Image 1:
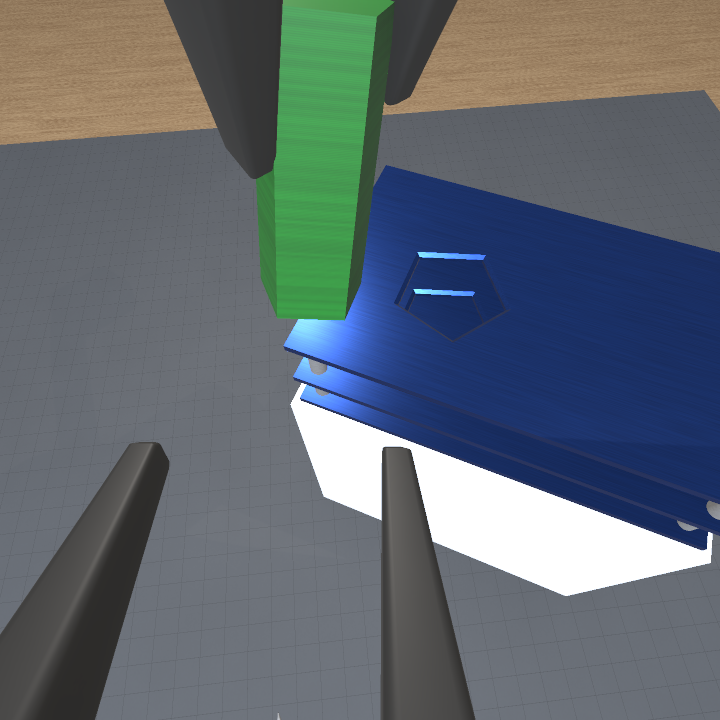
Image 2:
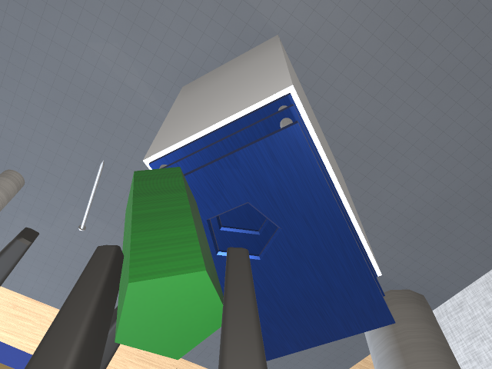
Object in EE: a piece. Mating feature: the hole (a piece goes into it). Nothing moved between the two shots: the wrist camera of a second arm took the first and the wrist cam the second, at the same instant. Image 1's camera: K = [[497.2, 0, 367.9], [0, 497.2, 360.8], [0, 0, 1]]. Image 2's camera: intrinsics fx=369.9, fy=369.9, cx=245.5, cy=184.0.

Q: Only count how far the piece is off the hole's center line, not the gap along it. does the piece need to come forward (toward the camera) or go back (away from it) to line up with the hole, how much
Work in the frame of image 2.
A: back, 14.4 mm
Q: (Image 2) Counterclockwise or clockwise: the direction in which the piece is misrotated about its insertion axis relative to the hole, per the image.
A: clockwise
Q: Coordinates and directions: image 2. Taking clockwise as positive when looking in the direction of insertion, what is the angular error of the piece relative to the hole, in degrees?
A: 28°
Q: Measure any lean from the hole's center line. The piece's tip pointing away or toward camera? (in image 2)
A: away
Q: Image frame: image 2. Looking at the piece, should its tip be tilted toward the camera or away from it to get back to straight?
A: toward
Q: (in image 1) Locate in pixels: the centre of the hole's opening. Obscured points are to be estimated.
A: (452, 290)
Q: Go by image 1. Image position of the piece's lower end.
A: (311, 291)
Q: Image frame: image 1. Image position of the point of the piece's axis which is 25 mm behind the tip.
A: (315, 201)
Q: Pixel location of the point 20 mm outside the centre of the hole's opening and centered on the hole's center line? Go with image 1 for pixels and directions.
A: (463, 238)
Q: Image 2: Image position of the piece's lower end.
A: (160, 196)
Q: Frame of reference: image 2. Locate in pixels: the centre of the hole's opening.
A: (242, 233)
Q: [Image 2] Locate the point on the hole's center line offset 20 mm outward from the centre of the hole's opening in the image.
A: (241, 268)
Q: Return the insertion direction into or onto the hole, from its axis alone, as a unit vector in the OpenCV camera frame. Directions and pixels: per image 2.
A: [0.02, -0.53, 0.85]
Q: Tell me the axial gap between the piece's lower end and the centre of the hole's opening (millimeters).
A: 4.7 mm
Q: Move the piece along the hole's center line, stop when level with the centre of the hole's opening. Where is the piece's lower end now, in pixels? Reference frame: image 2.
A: (163, 189)
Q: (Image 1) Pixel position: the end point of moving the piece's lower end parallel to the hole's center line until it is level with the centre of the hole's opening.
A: (313, 301)
